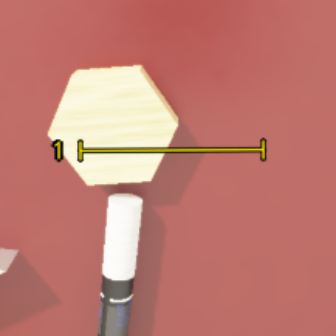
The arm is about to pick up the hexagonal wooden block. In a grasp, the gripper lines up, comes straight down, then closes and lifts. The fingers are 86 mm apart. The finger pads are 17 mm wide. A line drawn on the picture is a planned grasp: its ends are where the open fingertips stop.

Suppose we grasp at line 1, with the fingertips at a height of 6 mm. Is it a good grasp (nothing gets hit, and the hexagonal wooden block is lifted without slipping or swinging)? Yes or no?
No
